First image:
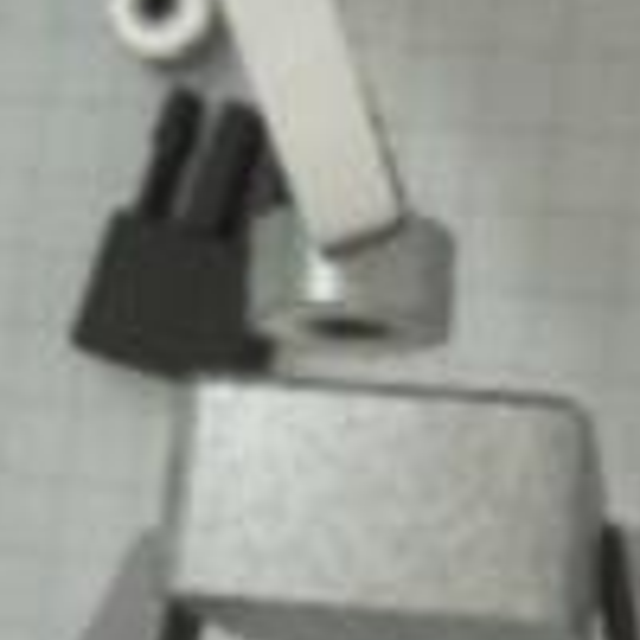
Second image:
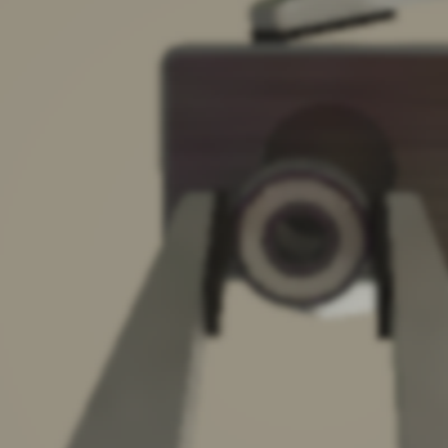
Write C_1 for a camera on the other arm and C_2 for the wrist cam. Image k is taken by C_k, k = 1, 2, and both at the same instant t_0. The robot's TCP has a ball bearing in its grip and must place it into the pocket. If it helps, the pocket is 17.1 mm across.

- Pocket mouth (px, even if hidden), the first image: [403, 435]
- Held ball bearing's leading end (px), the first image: [349, 329]
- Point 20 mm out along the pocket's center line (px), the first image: [428, 190]
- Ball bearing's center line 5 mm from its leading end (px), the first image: [353, 269]
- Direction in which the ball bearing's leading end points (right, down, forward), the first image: [-0.06, 0.99, -0.12]
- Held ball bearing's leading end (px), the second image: [301, 227]
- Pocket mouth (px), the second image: [327, 171]
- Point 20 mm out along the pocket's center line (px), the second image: [327, 189]
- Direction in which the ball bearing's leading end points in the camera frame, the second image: [0.01, -0.22, 0.98]
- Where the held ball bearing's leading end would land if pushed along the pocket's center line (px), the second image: [303, 217]
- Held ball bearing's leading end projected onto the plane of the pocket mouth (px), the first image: [338, 438]

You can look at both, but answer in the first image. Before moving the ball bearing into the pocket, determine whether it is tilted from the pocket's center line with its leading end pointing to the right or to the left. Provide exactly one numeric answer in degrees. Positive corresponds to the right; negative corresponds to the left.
2.3

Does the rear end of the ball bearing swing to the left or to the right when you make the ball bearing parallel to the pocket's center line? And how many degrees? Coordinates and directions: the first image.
Right, 2.3 degrees

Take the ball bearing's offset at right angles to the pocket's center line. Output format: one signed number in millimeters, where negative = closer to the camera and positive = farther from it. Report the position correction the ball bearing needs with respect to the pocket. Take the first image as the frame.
-4

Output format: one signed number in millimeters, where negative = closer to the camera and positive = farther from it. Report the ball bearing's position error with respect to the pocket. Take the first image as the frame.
4

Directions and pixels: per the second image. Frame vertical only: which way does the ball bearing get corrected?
Toward the top

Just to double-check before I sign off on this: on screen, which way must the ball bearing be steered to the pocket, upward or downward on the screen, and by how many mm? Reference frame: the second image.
Upward, 6 mm
